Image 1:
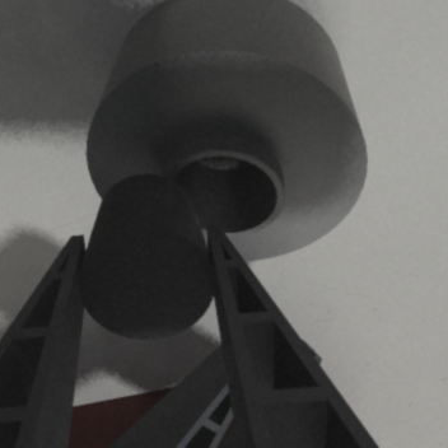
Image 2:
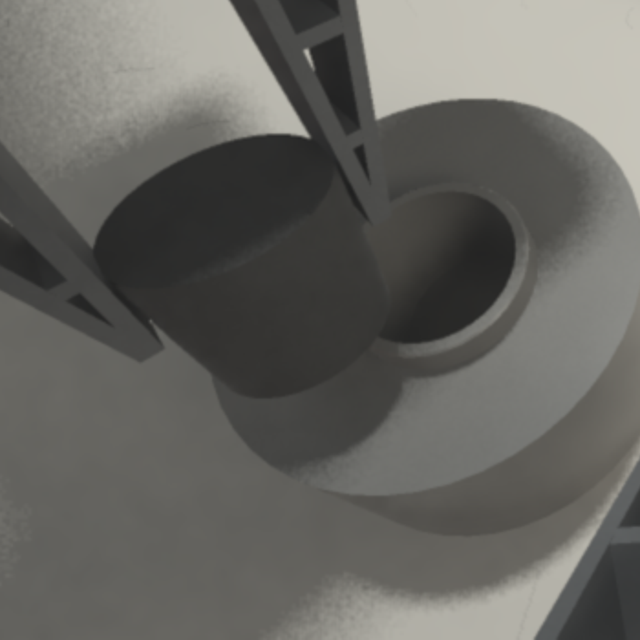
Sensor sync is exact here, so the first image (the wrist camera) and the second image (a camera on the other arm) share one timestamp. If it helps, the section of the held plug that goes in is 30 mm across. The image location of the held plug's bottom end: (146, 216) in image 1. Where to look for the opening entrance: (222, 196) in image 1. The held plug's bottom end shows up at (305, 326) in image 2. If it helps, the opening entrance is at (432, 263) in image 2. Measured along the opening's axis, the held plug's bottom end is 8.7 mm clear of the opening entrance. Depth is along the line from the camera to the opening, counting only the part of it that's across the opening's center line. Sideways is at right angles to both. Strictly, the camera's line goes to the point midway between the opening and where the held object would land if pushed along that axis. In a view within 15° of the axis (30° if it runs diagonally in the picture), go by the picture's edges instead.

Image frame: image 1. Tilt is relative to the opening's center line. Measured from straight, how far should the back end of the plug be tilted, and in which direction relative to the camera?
15°, away from the camera
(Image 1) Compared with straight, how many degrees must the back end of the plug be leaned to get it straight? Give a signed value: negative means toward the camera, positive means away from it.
+15°
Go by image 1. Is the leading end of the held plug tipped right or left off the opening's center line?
Left
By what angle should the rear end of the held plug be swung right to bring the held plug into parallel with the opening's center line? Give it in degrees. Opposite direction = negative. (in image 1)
-8
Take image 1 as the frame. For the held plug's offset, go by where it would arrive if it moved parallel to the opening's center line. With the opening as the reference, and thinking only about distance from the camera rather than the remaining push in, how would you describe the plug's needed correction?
Closer to the camera
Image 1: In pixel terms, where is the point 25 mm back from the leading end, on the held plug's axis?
(147, 276)
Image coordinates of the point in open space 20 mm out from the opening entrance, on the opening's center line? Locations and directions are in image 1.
(220, 252)
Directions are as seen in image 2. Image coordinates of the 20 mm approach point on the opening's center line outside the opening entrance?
(387, 210)
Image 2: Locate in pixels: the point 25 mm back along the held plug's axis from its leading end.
(230, 220)
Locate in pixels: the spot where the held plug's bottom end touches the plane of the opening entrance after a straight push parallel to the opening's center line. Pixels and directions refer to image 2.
(330, 344)
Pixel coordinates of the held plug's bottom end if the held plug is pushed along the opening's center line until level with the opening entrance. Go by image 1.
(151, 194)
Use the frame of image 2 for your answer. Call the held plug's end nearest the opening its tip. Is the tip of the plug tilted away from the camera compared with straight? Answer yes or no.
no
